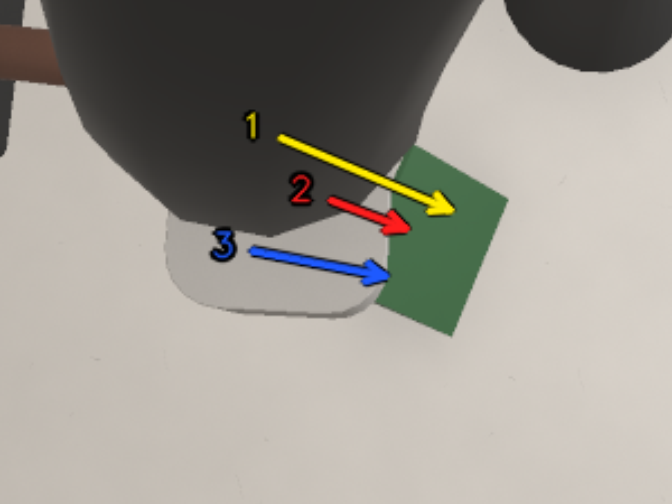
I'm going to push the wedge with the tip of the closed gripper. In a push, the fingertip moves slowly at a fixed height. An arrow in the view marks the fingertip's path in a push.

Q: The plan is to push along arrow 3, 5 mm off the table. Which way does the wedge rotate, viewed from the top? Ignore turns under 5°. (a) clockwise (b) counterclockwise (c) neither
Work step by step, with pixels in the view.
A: The push goes from [252, 250] to [384, 276].
In the view, it goes mostly right.
The center of mass is at [416, 236].
The push's line passes below the center of mass.
Pushing right, below the center of mass, turns it counterclockwise.
Answer: b
